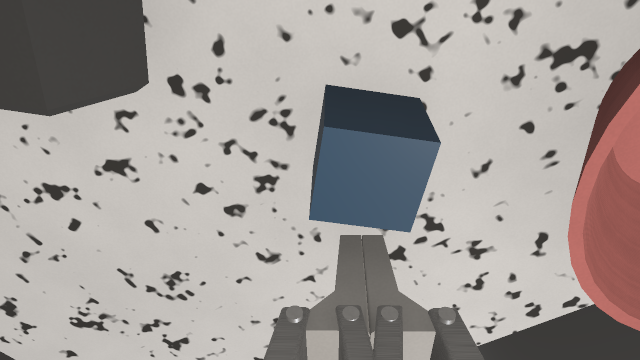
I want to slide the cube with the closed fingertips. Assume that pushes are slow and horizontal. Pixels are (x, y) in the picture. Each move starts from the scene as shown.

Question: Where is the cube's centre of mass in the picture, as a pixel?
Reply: (366, 156)

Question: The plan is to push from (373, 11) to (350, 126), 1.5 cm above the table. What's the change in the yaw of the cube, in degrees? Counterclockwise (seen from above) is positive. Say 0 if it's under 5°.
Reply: 9

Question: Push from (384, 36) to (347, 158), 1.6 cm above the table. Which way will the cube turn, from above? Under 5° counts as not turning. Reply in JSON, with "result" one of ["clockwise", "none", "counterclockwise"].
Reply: {"result": "counterclockwise"}
